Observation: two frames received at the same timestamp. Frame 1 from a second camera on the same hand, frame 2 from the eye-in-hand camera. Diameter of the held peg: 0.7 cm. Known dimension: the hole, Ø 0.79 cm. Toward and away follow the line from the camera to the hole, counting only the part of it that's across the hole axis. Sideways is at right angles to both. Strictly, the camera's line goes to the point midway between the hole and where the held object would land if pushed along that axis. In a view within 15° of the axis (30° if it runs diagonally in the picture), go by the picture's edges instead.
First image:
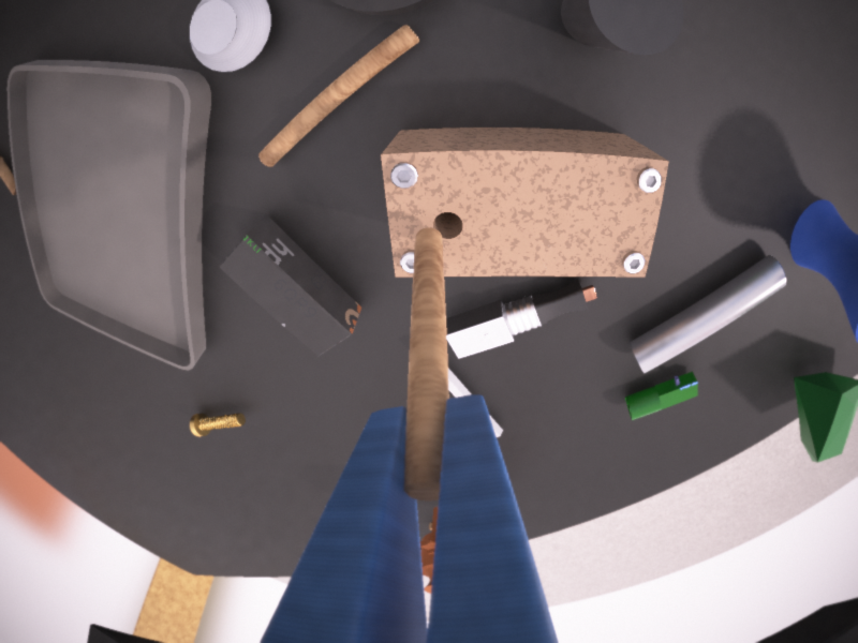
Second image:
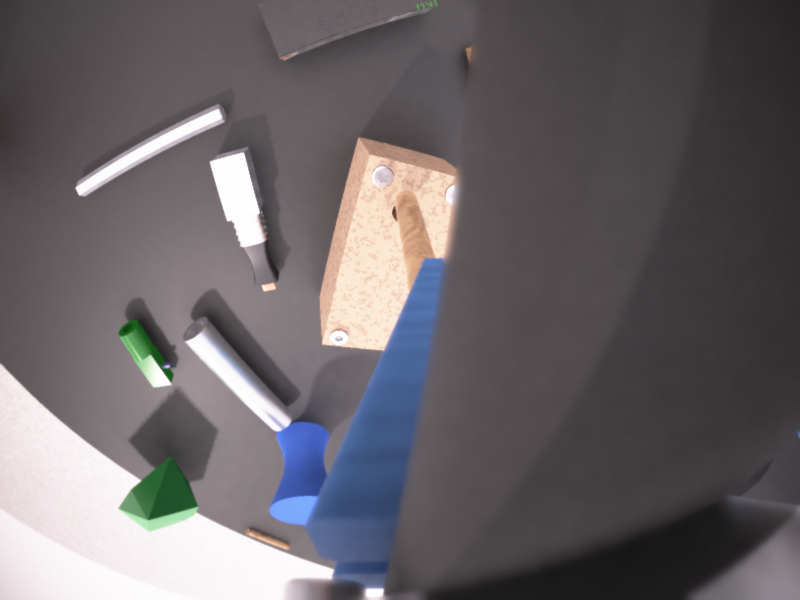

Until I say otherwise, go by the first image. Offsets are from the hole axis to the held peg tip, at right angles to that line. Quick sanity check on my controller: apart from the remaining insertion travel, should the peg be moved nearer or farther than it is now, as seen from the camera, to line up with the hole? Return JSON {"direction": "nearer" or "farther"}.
{"direction": "nearer"}
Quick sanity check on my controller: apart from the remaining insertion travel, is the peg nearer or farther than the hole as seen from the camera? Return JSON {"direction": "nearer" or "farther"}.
{"direction": "farther"}
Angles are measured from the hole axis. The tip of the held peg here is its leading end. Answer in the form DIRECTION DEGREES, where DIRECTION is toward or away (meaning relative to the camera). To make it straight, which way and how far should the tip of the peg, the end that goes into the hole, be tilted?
away 6
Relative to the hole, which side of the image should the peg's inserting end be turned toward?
Right
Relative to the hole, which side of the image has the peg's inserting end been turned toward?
Left
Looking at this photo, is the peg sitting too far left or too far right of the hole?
It's sitting too far left.
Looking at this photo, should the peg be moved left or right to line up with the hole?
It should be moved right.
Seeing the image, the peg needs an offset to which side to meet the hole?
The right
